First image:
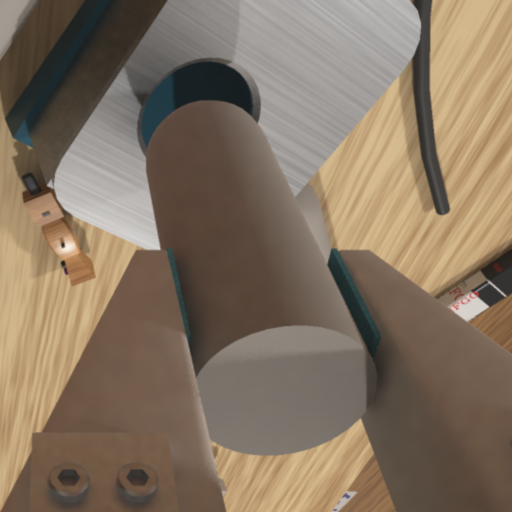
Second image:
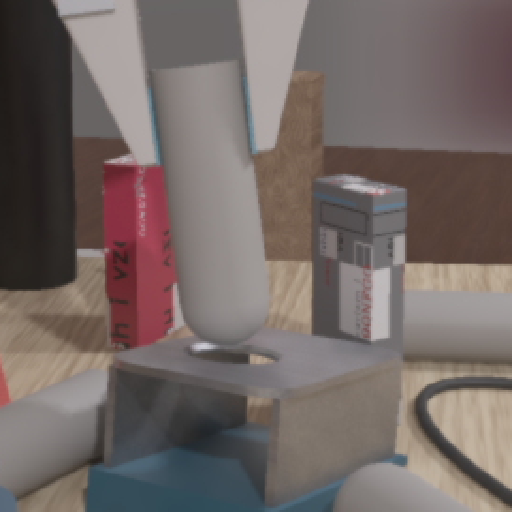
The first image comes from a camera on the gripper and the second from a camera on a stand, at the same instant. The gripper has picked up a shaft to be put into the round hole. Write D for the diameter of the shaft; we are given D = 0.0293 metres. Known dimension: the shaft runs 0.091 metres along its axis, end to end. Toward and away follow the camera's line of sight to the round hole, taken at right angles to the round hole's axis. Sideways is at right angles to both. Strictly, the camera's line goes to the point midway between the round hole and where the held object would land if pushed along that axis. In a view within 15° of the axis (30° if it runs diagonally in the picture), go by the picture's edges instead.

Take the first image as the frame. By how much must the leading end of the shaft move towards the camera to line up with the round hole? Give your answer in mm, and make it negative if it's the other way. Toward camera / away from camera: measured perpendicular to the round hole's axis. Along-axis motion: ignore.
+1.2
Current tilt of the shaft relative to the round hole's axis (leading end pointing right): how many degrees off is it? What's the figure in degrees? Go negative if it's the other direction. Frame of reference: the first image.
+9
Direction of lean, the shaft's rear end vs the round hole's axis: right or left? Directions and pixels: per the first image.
left
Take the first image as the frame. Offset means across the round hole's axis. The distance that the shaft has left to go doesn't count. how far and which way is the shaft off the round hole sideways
2.5 mm left
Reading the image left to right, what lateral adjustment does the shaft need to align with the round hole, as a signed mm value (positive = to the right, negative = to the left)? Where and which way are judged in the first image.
+2.5 mm
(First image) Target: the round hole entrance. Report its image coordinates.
[199, 120]
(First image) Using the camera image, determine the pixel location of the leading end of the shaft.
[198, 135]
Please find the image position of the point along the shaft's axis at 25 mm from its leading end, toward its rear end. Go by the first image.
[214, 185]
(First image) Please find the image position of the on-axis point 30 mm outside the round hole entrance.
[243, 177]
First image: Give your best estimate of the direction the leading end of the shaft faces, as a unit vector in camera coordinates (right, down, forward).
[0.00, -0.60, 0.80]
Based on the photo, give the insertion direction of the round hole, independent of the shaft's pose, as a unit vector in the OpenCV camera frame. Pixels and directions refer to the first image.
[-0.19, -0.59, 0.79]
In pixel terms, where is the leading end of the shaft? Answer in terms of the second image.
[230, 344]
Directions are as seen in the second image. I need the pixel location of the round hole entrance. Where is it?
[233, 353]
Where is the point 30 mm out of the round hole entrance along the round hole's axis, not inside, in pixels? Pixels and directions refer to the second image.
[238, 262]
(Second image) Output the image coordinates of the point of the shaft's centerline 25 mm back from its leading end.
[220, 268]
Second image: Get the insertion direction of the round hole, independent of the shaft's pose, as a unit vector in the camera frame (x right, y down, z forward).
[-0.06, 0.99, 0.13]
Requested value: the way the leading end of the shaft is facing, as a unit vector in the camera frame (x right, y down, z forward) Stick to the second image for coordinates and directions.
[0.13, 0.98, 0.13]
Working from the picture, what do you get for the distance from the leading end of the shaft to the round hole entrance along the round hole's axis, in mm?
3.3
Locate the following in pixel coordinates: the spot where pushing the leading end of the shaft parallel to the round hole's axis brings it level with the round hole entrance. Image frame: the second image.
[229, 354]
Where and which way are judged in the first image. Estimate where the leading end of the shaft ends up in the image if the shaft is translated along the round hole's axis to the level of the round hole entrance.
[193, 129]
